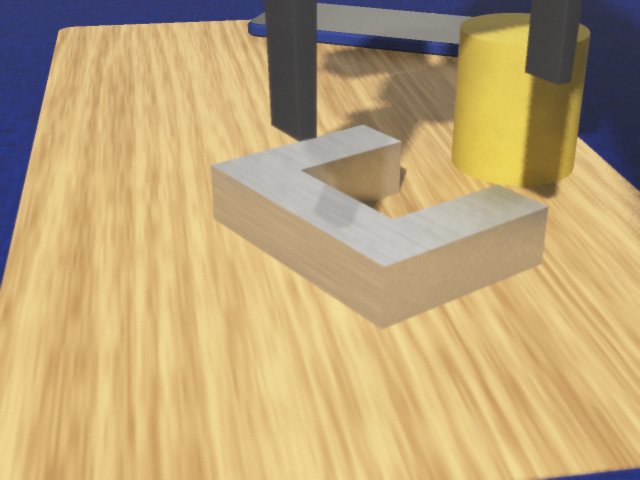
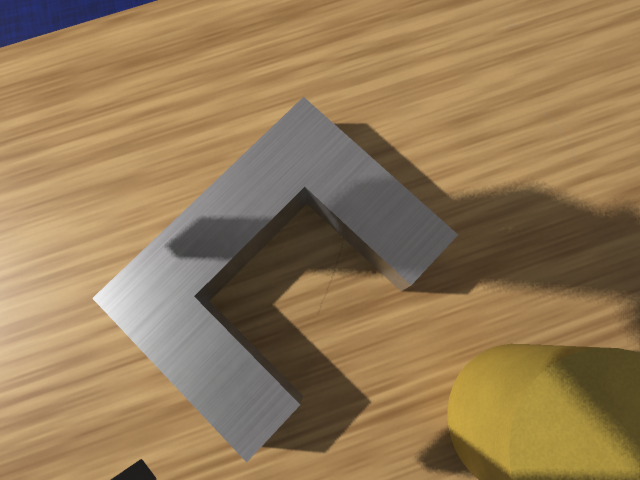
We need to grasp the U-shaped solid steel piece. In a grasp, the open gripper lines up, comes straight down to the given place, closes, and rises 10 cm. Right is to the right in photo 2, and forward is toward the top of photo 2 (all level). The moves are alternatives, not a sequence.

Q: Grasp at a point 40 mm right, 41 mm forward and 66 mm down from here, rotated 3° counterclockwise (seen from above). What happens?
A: It's held firmly, and lifts cleanly.

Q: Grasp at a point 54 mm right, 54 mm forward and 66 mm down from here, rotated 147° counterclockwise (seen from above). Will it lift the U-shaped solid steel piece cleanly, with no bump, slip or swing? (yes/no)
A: no

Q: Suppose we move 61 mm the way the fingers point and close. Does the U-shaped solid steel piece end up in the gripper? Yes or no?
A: No

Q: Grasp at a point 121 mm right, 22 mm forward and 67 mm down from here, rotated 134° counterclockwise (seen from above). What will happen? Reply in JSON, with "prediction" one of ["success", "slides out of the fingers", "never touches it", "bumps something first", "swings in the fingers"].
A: {"prediction": "bumps something first"}

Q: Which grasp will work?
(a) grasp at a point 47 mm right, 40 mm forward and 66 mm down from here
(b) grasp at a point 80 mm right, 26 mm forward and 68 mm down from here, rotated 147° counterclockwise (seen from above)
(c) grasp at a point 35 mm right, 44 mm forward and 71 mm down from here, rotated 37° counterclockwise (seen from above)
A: (a)

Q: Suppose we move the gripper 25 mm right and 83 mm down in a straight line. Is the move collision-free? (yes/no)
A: no

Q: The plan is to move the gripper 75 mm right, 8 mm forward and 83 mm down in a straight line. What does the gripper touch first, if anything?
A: The U-shaped solid steel piece
